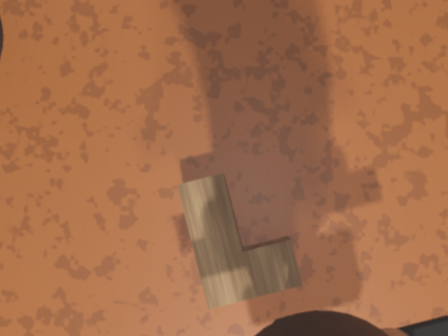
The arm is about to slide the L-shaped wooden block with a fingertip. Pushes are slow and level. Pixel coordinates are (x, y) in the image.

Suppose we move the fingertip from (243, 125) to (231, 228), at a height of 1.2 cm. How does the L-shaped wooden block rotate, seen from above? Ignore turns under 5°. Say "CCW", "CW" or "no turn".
CCW
